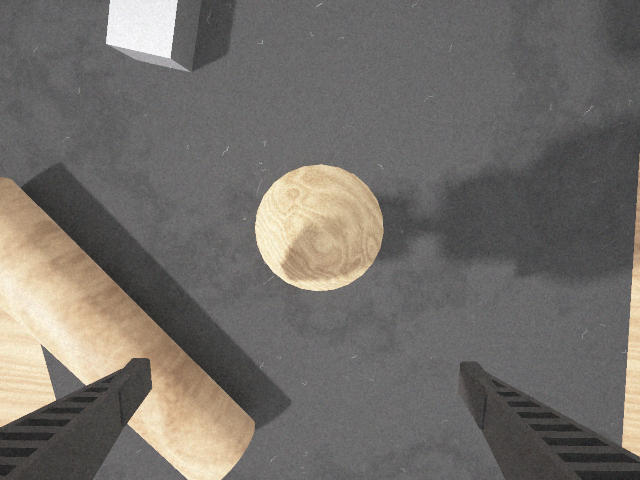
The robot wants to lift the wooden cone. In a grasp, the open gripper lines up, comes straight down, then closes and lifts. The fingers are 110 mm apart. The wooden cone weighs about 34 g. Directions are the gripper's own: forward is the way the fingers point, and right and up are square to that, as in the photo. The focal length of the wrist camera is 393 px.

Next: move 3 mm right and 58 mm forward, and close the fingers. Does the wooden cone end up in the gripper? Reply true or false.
false
